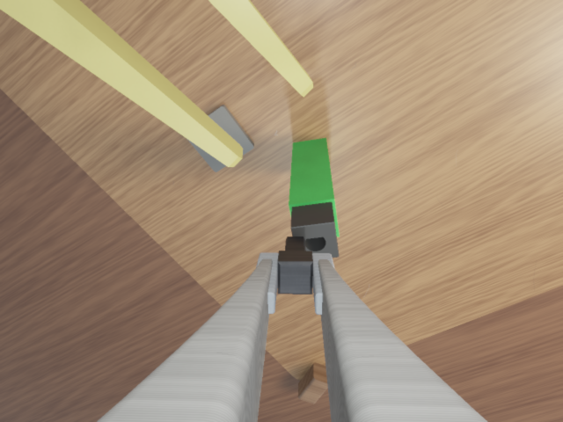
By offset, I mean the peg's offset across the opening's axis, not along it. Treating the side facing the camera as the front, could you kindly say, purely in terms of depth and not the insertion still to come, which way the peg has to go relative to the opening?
Toward the back
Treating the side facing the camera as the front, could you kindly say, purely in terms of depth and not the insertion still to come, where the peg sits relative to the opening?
In front of it
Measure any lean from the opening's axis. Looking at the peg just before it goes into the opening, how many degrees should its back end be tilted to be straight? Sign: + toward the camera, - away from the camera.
-17°
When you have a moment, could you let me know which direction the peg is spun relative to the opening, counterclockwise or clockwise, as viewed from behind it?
Clockwise
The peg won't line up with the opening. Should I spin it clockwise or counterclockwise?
Spin it 9° counterclockwise.
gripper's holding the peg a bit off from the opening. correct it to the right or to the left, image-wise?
to the right
